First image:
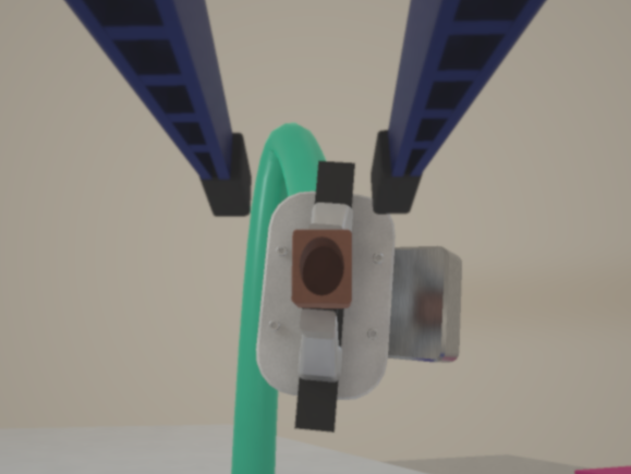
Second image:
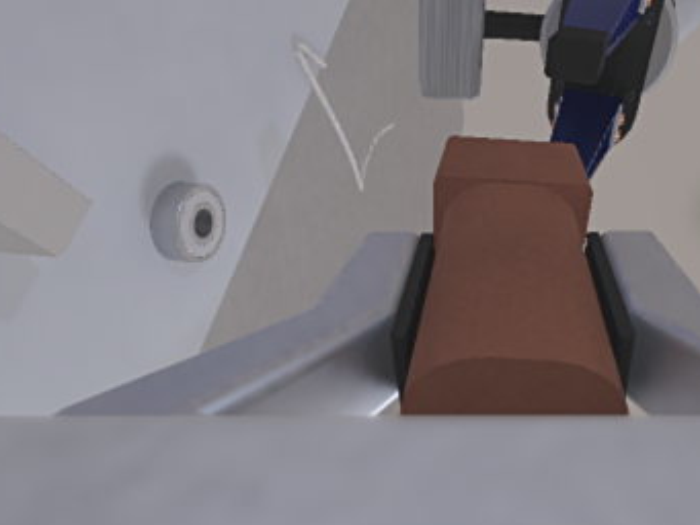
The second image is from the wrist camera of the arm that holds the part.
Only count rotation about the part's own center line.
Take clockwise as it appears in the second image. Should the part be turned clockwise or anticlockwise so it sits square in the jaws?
Anticlockwise
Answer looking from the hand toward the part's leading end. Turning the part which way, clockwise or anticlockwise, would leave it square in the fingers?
Anticlockwise
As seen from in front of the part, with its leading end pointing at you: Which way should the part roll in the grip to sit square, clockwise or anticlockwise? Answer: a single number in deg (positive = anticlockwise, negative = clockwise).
-4
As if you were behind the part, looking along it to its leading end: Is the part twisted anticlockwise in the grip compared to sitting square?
No
